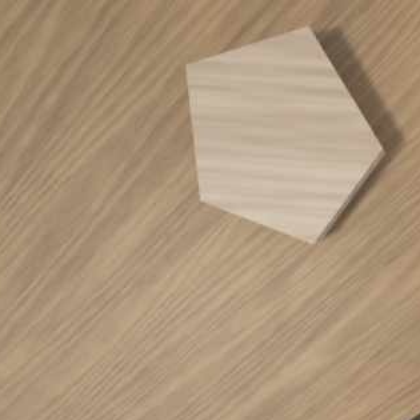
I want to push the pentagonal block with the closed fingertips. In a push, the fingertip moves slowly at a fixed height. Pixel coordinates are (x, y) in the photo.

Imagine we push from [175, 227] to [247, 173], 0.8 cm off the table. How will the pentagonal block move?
It slides along with almost no turn.
